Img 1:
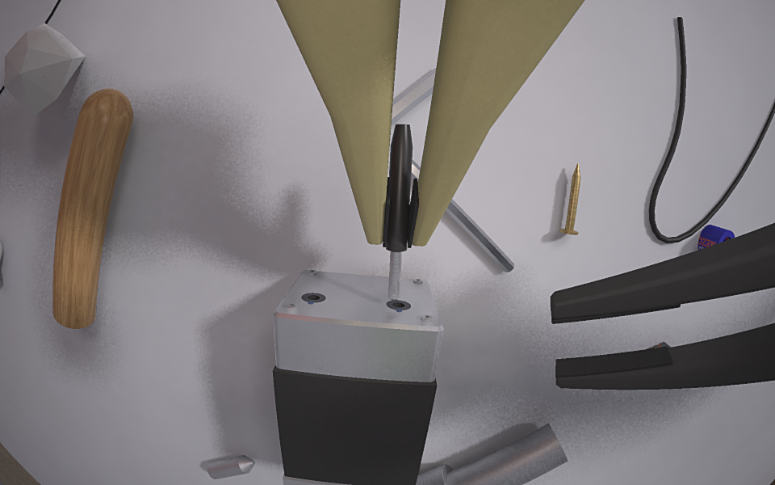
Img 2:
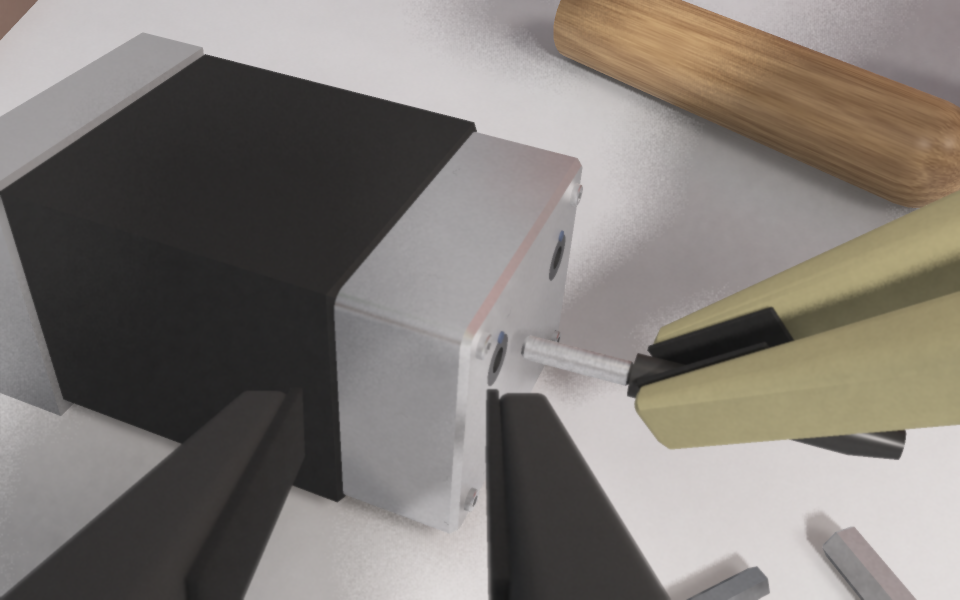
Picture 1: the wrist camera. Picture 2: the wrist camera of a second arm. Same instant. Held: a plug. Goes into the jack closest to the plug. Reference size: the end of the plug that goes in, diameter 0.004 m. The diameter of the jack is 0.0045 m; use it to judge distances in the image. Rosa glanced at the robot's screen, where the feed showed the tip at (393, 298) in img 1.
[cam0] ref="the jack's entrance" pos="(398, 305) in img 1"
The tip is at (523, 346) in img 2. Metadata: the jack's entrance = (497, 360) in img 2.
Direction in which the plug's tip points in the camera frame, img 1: [-0.04, 0.96, 0.26]
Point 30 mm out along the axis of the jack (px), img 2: (677, 417)
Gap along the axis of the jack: 4 mm
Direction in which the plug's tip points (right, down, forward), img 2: [-0.94, -0.24, 0.24]
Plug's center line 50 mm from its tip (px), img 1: (401, 151)
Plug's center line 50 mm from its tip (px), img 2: (842, 429)
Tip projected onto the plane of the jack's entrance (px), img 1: (392, 307)
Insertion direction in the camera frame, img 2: [-0.93, -0.28, 0.25]
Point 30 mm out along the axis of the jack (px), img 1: (407, 222)
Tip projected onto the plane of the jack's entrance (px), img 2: (503, 339)
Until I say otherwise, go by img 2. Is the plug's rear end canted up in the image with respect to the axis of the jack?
Yes
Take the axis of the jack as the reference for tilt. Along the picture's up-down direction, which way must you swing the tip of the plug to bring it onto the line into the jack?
Upward
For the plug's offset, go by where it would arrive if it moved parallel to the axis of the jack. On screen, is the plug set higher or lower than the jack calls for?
higher
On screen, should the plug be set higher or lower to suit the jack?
lower
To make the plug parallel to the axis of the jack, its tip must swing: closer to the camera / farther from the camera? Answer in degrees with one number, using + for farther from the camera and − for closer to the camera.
1
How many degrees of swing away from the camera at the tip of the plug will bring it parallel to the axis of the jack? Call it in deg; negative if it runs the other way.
1
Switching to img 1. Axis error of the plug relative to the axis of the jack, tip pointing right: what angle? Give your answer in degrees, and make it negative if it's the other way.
2
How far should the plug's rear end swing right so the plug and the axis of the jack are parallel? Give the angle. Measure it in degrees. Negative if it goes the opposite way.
2
